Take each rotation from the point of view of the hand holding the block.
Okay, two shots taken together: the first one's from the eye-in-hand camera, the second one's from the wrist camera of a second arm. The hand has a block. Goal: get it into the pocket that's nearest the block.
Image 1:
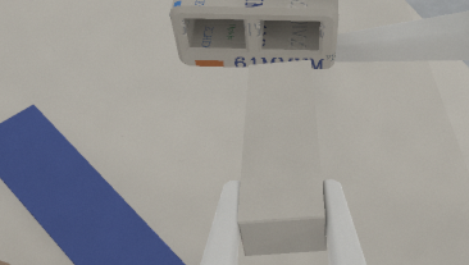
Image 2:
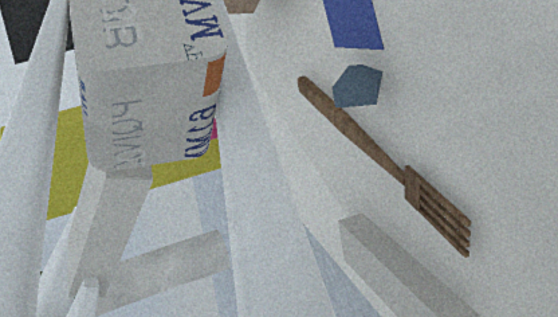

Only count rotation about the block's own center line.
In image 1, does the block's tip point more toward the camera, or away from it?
away

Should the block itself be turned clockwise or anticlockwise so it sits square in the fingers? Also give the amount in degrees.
clockwise, 4.9 deg

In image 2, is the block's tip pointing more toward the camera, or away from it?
toward
